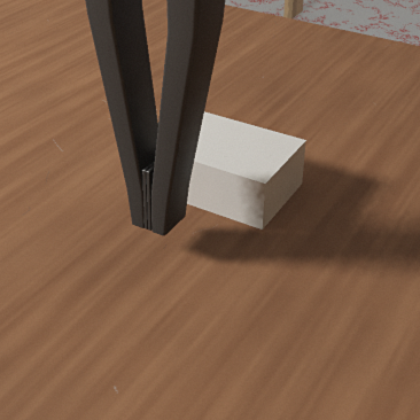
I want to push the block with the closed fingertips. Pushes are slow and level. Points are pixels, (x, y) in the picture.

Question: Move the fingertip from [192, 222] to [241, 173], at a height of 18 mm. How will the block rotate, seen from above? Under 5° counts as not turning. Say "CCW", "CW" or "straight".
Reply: CCW
